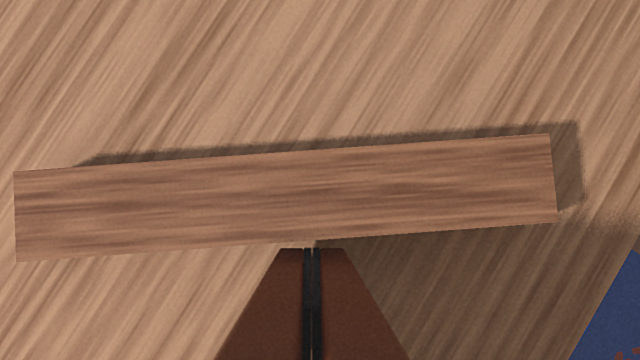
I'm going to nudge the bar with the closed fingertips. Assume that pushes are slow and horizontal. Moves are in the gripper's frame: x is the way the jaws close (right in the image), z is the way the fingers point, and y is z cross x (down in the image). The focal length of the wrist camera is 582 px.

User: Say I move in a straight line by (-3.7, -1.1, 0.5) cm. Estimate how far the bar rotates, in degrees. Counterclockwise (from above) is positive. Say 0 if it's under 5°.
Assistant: -10

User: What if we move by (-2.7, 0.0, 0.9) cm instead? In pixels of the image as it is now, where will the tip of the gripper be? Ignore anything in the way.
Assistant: (204, 258)

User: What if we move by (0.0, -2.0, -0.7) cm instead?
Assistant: (311, 211)

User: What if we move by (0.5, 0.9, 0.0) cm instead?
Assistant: (332, 307)

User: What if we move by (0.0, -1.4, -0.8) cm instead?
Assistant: (311, 237)
